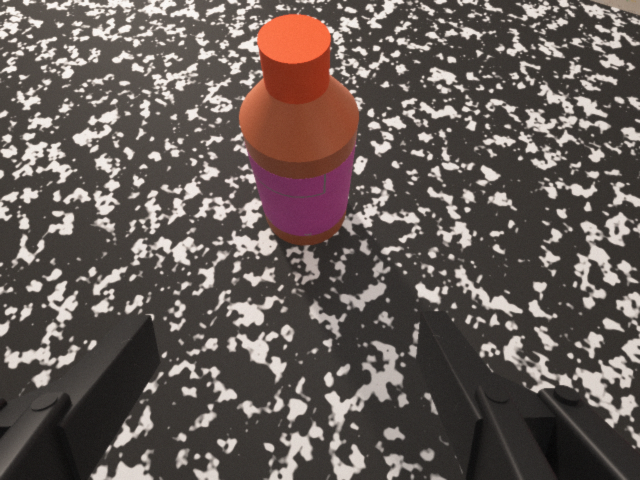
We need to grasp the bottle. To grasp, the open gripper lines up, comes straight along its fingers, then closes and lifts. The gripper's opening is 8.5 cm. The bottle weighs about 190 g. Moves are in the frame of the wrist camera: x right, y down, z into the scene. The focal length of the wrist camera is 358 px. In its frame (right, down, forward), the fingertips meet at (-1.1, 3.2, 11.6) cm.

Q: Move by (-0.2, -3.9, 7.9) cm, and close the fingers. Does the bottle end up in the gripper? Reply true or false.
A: false

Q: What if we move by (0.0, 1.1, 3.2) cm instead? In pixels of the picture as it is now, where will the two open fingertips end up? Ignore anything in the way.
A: (191, 345) and (396, 342)

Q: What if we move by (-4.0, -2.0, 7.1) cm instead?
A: (141, 264) and (304, 262)

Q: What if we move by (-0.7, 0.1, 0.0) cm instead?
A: (135, 342) and (397, 339)

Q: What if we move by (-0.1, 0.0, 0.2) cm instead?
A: (156, 338) and (415, 334)

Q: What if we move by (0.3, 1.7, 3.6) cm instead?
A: (201, 355) and (401, 352)

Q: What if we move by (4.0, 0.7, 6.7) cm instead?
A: (294, 317) and (460, 315)
